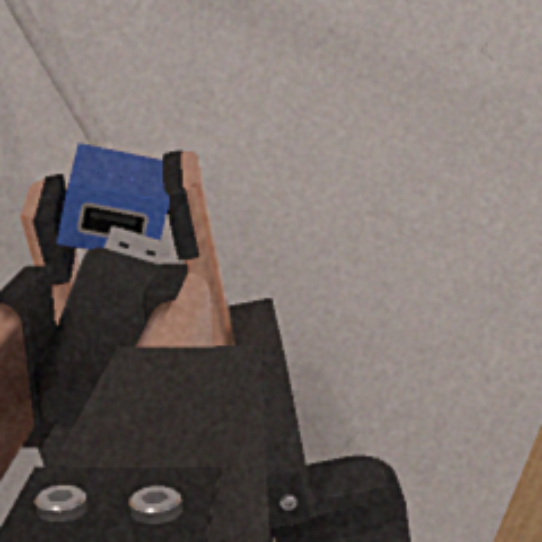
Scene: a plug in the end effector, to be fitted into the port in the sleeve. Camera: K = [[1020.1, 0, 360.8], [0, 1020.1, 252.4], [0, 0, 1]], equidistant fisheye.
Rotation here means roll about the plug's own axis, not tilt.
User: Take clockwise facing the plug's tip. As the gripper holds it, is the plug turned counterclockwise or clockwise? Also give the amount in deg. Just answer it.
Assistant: 20° counterclockwise
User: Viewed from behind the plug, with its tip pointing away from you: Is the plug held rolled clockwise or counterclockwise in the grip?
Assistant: Clockwise
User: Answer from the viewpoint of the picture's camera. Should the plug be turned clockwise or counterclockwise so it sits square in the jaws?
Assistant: Counterclockwise
